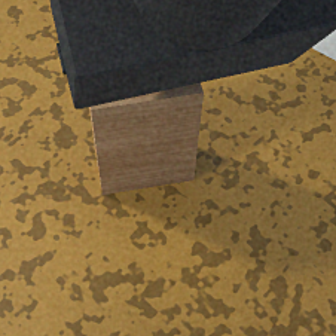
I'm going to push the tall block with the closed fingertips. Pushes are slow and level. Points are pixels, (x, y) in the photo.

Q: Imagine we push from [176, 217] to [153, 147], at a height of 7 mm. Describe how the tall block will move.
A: It slides, and turns counterclockwise by about 30° (seen from above).
